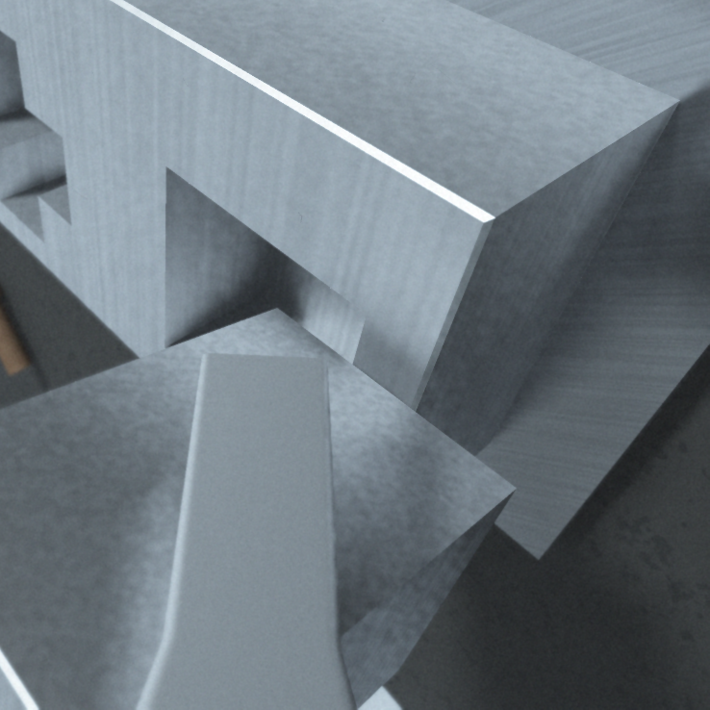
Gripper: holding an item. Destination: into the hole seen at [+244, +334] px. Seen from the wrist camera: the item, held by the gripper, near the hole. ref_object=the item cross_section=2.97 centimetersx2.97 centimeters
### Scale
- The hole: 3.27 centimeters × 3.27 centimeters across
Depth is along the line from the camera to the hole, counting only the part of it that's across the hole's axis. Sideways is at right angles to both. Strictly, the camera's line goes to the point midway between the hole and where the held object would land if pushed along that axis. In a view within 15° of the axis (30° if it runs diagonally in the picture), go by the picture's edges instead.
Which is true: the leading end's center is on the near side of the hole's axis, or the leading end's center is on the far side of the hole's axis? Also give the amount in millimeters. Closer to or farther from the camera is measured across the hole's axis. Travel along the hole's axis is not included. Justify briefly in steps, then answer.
Leading end at (340, 489), hole at (244, 334)
Gap along the axis ≈ 6.6 mm
Pushed straight in, it lands at (380, 457)
Its miss has a component of 40.9 px to the near side
Scale that way ≈ 4.47 px/mm
Offset = 40.9 / 4.47 = 9.1 mm
Answer: Near side, 9.1 mm
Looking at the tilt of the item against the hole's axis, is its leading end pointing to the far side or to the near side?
Far side
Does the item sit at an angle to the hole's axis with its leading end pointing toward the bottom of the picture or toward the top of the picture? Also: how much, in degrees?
Down, 6°
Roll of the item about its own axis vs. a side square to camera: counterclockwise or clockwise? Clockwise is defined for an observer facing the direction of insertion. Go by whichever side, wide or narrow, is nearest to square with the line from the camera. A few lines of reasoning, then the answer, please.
Across its leading end, its midline runs from (248, 408) to (452, 588)
Square to the camera, that would run from (267, 377) to (421, 613)
So it's rolled about 23° counterclockwise
Answer: Counterclockwise
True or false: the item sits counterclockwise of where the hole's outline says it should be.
True.
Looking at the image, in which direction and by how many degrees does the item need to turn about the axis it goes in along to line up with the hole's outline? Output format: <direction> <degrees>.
clockwise 2
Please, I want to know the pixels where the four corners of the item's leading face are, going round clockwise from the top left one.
(279, 307), (518, 486), (400, 668), (223, 491)
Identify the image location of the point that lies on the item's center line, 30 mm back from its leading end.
(116, 634)
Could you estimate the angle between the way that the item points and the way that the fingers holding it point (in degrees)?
47°
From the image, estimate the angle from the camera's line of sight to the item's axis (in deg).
48°
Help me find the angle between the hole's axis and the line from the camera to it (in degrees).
59°
